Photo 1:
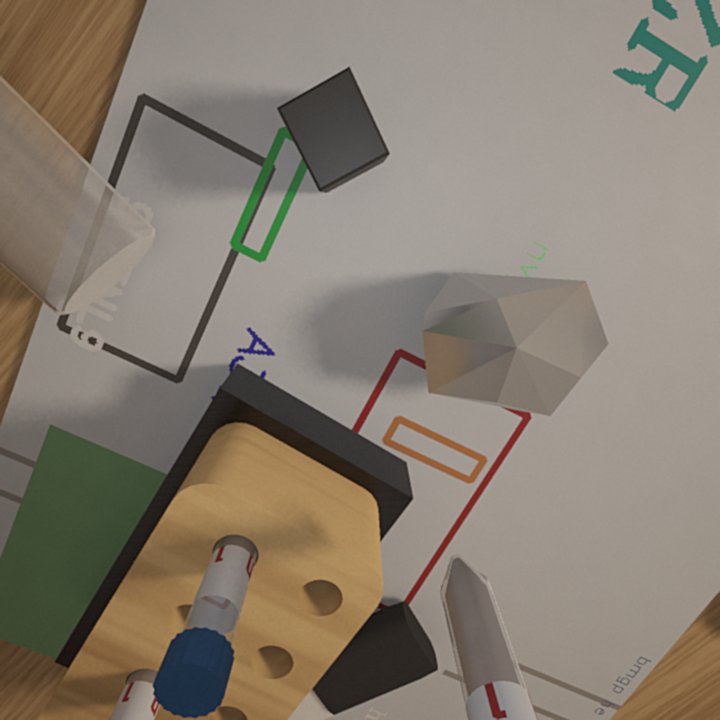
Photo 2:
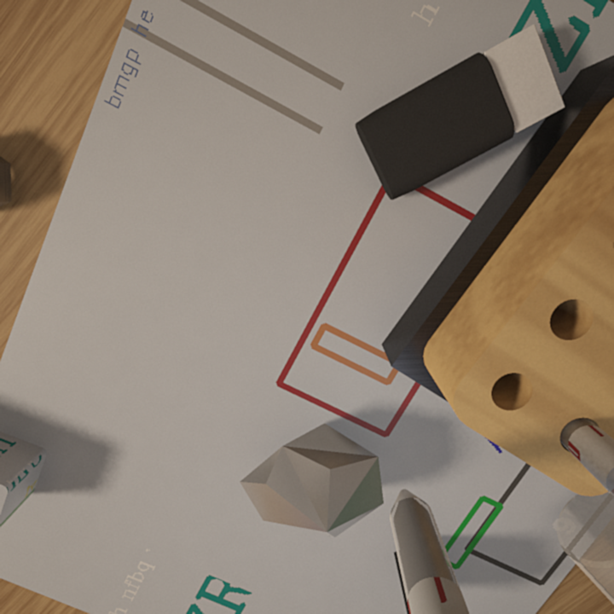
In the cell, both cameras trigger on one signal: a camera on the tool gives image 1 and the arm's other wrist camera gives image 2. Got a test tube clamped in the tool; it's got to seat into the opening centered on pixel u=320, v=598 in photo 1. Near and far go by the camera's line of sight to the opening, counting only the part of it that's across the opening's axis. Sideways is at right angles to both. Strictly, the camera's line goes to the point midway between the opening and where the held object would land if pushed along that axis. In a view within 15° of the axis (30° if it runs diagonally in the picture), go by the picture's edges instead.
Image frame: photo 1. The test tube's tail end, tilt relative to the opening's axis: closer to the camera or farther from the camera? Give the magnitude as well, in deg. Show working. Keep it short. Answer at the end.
If it were straight, the test tube would be seen about 39° from end-on
It's seen about 42° from end-on
Its tail end leans 42 - 39 = 3° farther from the camera, so its tip points closer to the camera
Answer: 3° farther
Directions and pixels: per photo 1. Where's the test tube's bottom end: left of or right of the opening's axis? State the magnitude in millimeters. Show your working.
Tip at (456, 558), opening at (320, 598)
Gap along the axis ≈ 11.0 mm
Pushed straight in, it lands at (446, 521)
Its miss has a component of 130.5 px right
Scale that way ≈ 4.99 px/mm
Offset = 130.5 / 4.99 = 26.2 mm
Answer: 26.2 mm right
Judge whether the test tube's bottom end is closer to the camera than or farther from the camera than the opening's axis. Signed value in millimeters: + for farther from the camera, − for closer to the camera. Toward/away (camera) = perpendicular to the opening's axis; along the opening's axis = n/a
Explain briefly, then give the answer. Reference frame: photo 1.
Photo 1: tip at (456, 558), opening at (320, 598)
Photo 2: tip at (404, 493), opening at (511, 391)
Let g be the gap along the axis, d the offset away from photo 1's camera, and s the offset to the right in photo 1
s ≈ 26.1 mm
In photo 1 it looks -7.9 mm out along the axis: 0.66 g + 0.74 d - 0.12 s = -7.9
In photo 2 it looks 1.7 mm out along the axis: 0.56 g - 0.62 d - 0.55 s = 1.7
Solving: g = 10.8 mm, d = -16.1 mm
Answer: -16.1
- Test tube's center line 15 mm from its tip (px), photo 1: (476, 629)
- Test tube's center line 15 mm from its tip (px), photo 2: (419, 545)
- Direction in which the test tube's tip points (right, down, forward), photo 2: [0.03, -0.19, 0.98]
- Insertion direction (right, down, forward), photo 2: [0.01, -0.25, 0.97]
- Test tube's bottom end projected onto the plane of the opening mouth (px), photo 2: (395, 462)
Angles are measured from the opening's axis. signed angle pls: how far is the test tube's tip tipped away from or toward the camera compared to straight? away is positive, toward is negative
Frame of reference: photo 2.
+3°
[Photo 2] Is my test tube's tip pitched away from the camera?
Yes.
